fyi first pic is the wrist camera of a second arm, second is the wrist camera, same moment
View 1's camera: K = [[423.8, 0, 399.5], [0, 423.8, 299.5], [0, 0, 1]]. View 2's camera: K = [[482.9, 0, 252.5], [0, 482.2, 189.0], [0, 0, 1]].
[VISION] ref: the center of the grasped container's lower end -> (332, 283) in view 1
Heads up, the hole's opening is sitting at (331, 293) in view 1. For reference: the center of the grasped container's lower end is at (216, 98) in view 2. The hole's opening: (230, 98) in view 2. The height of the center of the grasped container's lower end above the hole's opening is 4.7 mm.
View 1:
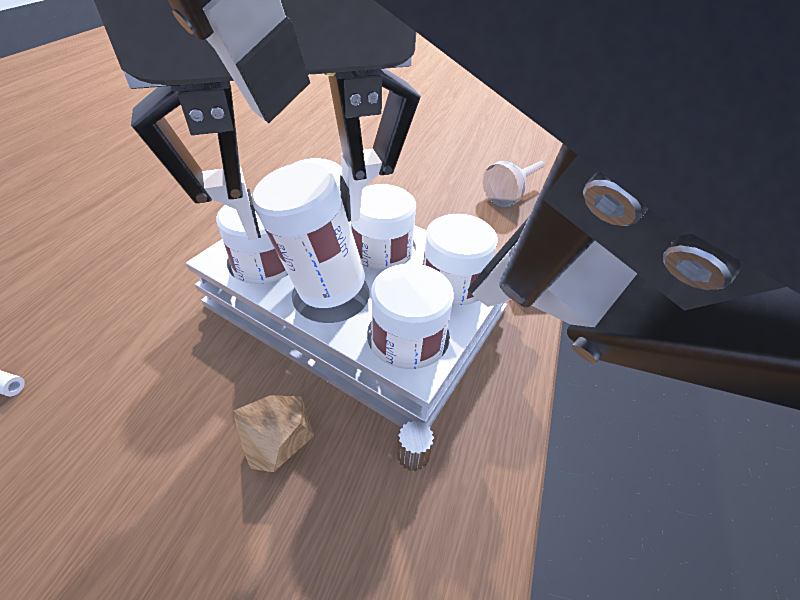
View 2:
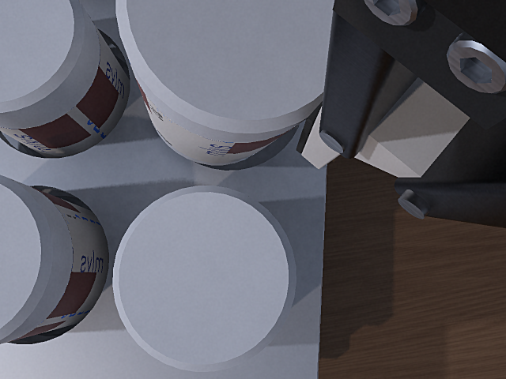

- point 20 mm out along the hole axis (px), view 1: (328, 271)
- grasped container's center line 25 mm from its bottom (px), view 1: (320, 255)
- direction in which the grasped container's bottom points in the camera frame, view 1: [0.15, 0.63, 0.76]
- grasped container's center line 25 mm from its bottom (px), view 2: (222, 79)
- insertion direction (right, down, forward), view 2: [0.00, 0.18, 0.98]
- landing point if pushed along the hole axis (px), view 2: (217, 103)
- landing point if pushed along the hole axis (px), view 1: (332, 288)
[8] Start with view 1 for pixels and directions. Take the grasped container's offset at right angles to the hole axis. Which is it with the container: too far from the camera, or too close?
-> Too far from the camera, 4.7 mm.
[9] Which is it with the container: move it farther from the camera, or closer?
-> Move it closer to the camera, 4.7 mm.
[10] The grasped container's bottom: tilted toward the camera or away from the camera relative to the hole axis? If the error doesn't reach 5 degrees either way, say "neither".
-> neither
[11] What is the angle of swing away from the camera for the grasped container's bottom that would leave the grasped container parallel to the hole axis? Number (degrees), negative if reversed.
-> -1
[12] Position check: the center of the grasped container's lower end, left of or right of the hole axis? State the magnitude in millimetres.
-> right, 1.4 mm
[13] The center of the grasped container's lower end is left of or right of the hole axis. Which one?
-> right
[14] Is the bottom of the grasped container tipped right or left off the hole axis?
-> right
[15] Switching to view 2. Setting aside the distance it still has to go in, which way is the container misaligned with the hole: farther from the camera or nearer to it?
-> Nearer
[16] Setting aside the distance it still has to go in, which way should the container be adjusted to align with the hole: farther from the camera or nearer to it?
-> Farther
